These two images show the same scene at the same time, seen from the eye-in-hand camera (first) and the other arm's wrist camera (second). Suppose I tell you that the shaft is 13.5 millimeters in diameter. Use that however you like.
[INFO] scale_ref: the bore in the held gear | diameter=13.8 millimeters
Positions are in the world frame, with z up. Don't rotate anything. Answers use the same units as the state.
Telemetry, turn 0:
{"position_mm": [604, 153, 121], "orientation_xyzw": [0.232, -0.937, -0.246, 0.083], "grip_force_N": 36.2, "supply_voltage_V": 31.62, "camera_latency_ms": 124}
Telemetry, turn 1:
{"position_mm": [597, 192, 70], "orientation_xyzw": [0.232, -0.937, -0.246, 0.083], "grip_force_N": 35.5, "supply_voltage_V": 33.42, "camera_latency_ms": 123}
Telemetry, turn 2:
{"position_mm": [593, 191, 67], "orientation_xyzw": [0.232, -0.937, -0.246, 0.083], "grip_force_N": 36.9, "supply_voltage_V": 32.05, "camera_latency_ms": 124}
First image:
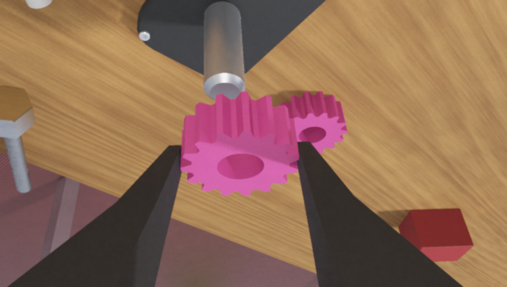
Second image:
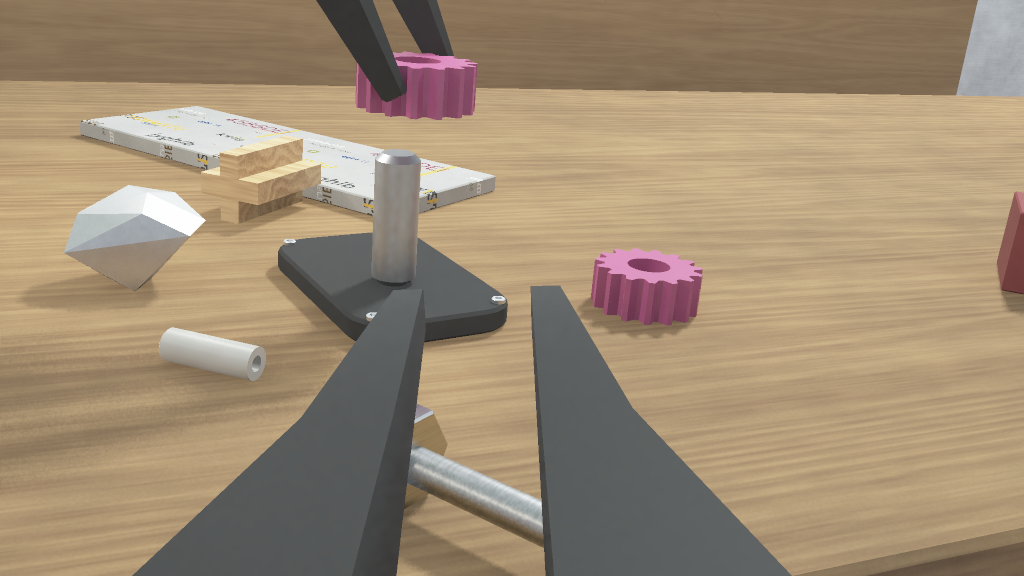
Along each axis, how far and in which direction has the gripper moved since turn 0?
[-11, 38, -54]
